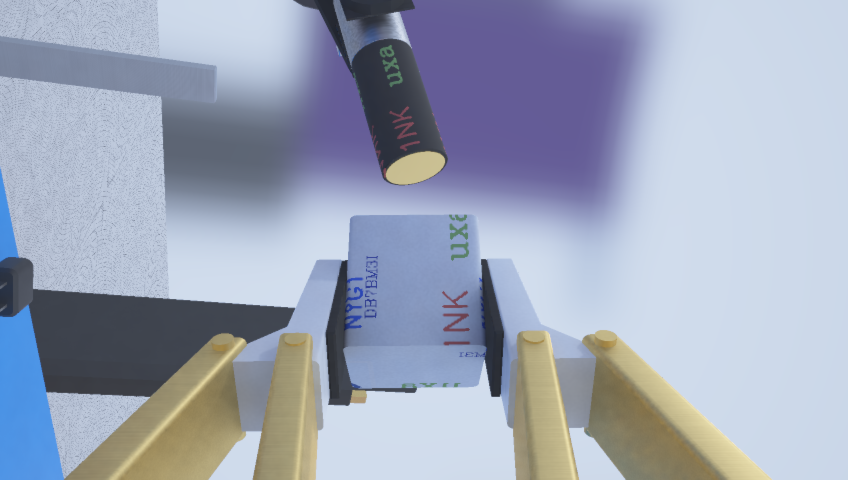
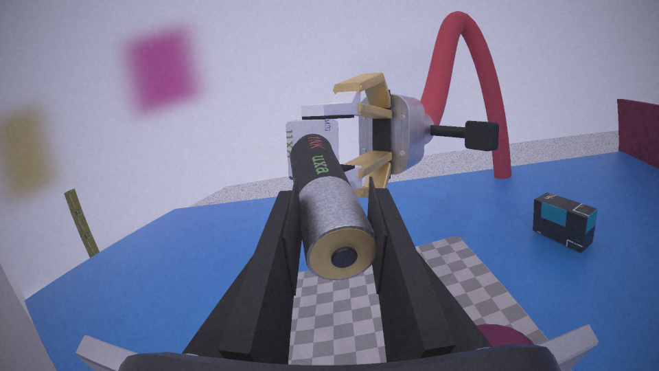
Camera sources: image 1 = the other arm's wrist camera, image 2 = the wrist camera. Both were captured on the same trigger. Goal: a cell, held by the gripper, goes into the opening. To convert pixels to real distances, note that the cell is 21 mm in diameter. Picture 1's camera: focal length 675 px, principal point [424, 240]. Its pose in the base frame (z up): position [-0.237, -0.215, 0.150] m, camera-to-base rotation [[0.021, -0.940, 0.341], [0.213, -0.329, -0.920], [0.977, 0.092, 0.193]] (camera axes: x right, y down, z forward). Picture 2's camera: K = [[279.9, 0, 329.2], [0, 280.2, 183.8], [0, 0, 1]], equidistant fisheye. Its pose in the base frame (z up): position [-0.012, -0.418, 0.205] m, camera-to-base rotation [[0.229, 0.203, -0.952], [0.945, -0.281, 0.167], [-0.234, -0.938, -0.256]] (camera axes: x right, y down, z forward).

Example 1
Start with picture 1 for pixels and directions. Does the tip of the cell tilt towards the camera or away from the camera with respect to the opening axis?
away

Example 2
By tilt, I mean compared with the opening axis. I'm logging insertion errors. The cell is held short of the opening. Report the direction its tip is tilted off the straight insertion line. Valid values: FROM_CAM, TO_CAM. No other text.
FROM_CAM

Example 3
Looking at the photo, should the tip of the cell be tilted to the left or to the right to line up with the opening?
To the left.

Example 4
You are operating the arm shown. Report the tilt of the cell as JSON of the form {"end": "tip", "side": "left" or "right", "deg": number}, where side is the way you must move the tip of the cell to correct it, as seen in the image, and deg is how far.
{"end": "tip", "side": "left", "deg": 15}
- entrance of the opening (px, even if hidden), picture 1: [407, 243]
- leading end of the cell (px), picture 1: [415, 168]
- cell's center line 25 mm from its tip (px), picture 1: [395, 102]
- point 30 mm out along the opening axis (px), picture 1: [407, 160]
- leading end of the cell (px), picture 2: [311, 156]
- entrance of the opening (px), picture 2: [312, 153]
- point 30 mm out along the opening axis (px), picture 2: [311, 162]
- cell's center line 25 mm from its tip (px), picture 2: [319, 179]
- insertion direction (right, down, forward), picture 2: [-0.03, -0.25, 0.97]
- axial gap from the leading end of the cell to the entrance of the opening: 27 mm
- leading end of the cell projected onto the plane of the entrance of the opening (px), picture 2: [313, 149]
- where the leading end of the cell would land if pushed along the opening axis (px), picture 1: [416, 243]

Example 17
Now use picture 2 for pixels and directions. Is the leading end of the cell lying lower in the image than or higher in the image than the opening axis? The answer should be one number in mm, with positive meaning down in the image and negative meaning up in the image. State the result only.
-3

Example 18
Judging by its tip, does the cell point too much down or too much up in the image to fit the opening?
up

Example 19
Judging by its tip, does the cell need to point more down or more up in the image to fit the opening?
down
